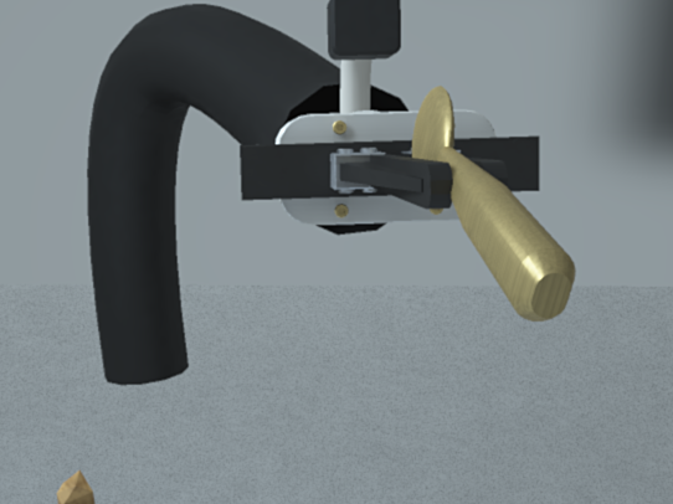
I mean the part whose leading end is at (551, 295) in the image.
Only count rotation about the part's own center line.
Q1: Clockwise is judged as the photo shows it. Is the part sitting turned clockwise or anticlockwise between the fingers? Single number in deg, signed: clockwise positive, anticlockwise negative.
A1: 11.1

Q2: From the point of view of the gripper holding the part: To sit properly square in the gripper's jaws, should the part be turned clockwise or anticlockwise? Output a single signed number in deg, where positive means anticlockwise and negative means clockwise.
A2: -11.1
